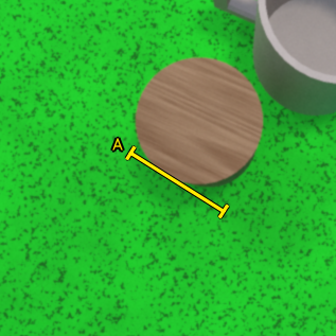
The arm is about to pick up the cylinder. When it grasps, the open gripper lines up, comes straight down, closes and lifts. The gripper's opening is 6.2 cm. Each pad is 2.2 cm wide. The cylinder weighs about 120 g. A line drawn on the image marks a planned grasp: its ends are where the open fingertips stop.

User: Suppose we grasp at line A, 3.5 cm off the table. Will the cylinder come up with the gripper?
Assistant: No
